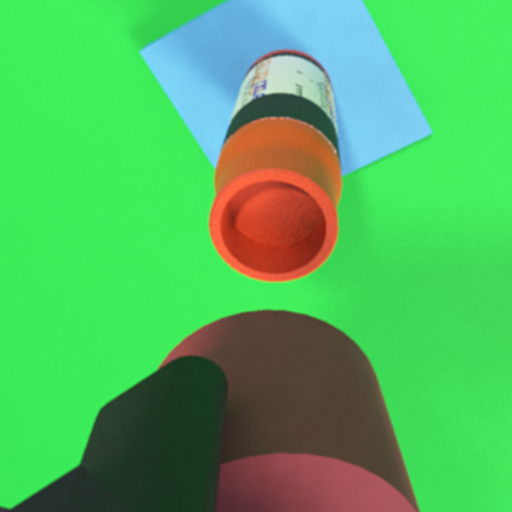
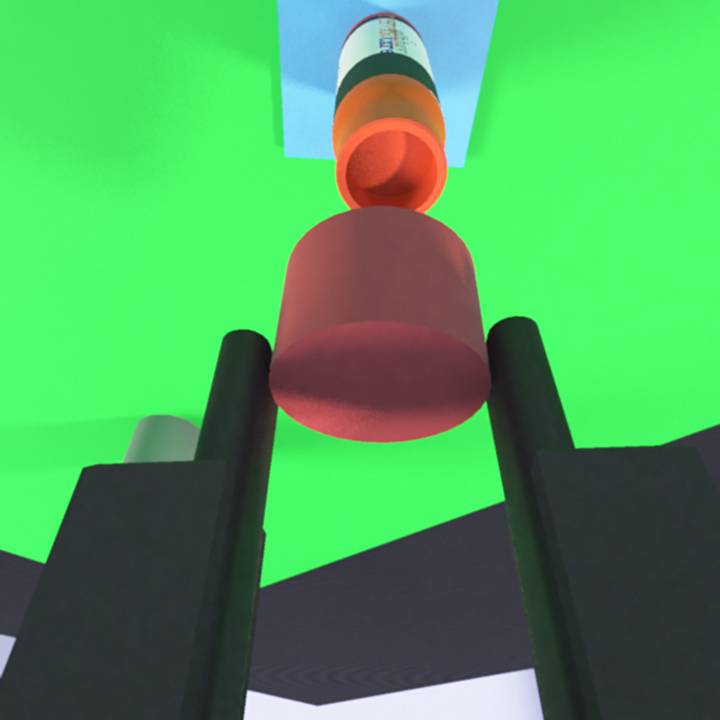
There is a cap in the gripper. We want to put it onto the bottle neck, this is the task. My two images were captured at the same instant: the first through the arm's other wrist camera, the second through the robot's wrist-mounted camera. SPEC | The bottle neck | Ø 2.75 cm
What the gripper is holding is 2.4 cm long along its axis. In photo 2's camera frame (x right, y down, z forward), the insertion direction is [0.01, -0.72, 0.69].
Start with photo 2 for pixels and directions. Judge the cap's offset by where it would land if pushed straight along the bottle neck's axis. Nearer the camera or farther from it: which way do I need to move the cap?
Farther from it.
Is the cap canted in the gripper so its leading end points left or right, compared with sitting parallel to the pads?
Right
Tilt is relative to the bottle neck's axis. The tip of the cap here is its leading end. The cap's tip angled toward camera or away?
toward
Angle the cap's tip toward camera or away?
away
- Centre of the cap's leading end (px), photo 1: (264, 410)
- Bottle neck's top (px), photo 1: (273, 228)
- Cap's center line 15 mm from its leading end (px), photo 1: (271, 505)
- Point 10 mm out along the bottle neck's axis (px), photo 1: (270, 255)
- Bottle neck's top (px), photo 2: (391, 176)
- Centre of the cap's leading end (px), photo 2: (379, 282)
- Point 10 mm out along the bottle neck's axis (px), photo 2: (392, 196)
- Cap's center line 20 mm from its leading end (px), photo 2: (379, 371)
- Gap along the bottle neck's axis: 43.4 mm
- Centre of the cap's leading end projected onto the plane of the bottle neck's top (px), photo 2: (376, 172)
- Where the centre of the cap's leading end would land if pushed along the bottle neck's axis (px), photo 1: (278, 243)
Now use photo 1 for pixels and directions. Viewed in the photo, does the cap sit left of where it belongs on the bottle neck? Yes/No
No
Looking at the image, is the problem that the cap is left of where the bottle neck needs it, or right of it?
It's right of it.
